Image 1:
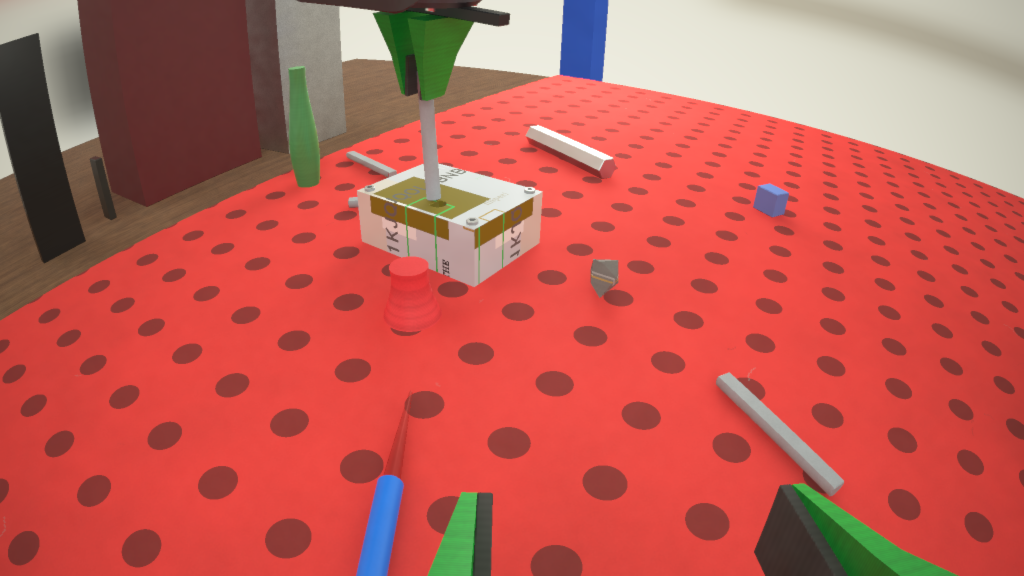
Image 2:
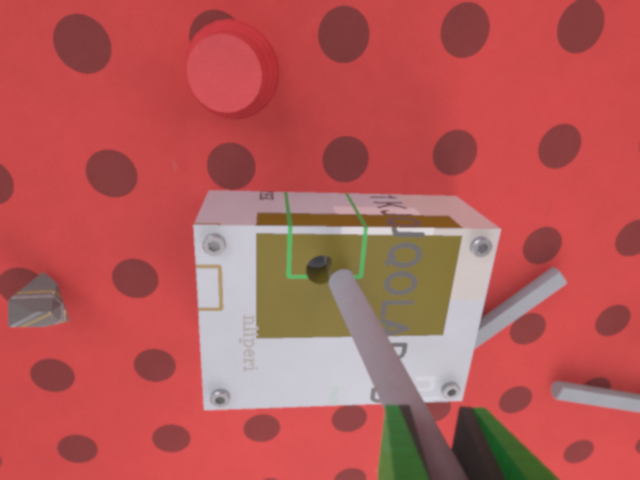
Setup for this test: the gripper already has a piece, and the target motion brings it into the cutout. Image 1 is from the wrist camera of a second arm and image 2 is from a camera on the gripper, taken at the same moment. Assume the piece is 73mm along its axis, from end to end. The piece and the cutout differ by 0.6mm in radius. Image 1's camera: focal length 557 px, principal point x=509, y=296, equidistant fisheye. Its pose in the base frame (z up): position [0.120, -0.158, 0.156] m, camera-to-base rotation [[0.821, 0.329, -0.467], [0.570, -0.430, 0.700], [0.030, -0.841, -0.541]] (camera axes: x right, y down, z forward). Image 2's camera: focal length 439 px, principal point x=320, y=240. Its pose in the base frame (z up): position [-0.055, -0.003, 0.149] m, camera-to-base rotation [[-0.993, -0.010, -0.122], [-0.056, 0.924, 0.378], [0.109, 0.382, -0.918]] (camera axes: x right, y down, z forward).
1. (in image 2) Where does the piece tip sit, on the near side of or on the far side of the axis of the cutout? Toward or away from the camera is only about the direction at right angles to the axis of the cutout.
Far side
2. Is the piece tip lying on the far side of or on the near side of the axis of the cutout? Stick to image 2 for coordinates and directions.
Far side
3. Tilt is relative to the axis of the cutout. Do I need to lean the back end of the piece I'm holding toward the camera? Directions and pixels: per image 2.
Yes.
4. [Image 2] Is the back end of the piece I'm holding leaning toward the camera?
No.
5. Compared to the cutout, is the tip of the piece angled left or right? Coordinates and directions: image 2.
Left.
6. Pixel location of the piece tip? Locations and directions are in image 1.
x=433, y=198
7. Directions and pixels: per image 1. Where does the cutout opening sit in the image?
x=438, y=203
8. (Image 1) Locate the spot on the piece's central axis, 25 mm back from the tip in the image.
x=430, y=155
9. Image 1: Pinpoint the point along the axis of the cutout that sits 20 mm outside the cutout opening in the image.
x=437, y=169
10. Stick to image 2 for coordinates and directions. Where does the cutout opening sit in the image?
x=321, y=270
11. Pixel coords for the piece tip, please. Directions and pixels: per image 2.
x=341, y=280
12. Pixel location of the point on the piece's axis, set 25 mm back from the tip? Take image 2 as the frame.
x=367, y=331
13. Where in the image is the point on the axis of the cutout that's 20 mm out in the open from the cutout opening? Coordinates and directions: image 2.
x=330, y=305
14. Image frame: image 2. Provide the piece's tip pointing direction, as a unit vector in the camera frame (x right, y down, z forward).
[-0.21, -0.41, 0.89]
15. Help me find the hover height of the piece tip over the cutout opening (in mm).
0.5 mm
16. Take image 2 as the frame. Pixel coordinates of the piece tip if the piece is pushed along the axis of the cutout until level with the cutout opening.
x=341, y=280
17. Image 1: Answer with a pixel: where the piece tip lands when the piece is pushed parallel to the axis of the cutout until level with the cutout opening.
x=433, y=199
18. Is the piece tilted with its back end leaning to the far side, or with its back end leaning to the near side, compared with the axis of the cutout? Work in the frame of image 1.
Far side
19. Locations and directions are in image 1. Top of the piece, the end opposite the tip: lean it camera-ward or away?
Camera-ward
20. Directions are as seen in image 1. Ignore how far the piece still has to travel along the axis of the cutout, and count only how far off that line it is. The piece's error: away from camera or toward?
Away from the camera.
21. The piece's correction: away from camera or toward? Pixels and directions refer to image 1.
Toward the camera.
